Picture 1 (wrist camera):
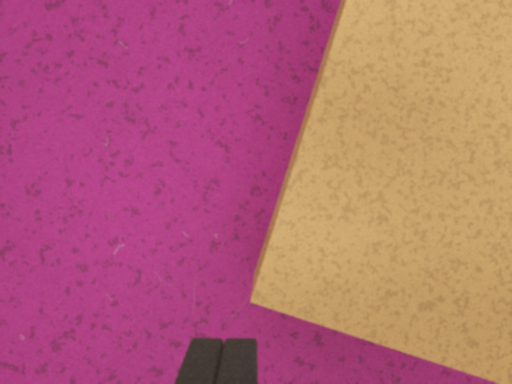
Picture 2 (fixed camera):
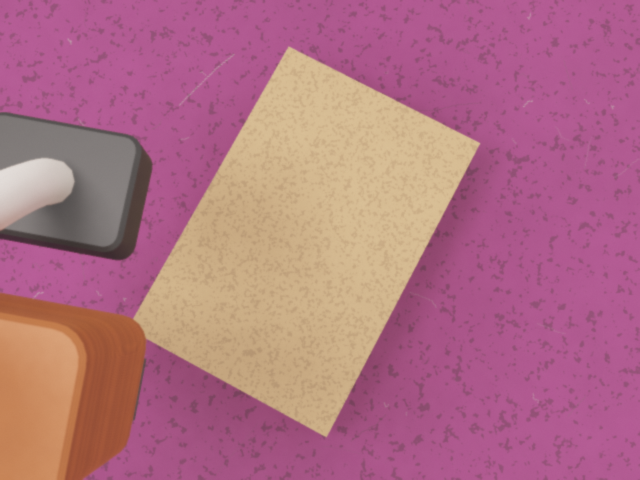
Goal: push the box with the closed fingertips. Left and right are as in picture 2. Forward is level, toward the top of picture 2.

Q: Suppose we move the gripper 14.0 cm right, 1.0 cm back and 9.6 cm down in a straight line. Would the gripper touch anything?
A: Yes.
